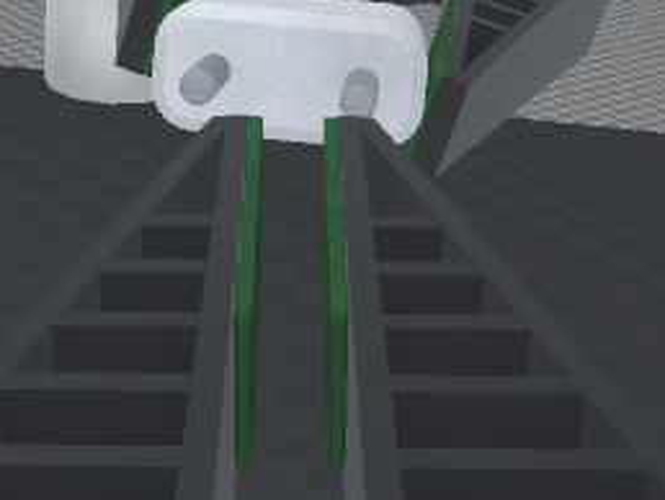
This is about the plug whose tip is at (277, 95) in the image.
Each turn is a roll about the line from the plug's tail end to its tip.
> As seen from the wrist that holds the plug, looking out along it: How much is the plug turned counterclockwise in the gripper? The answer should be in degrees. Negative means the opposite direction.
-13.8
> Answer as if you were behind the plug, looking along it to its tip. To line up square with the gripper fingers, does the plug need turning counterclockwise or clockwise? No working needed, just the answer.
Counterclockwise
